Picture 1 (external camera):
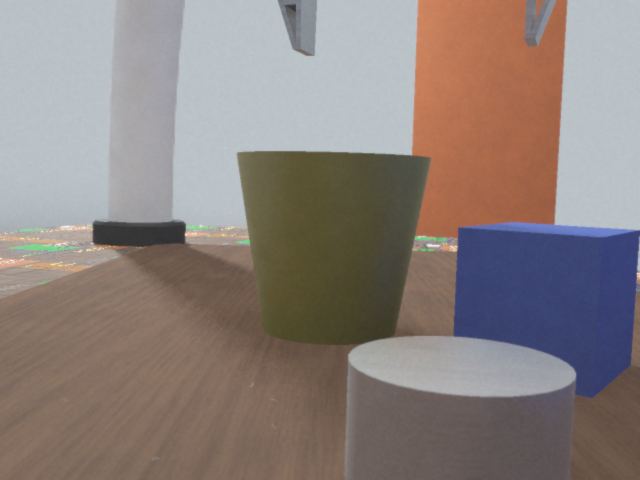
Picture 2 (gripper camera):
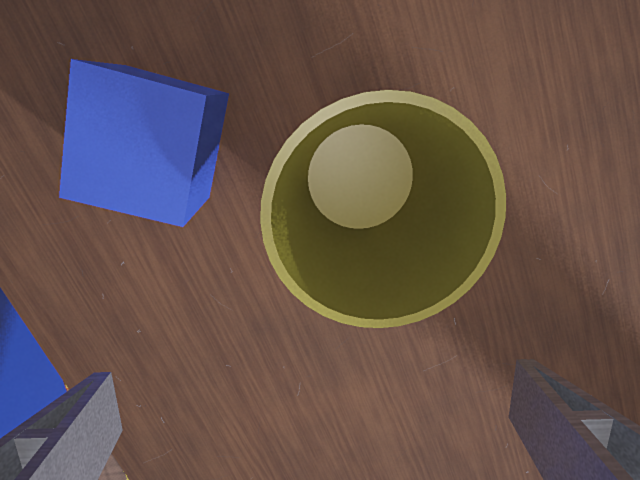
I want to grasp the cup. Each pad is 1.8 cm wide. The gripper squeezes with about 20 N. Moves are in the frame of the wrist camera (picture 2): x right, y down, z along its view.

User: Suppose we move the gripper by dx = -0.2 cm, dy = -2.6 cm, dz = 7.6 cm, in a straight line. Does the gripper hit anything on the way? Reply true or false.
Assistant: true
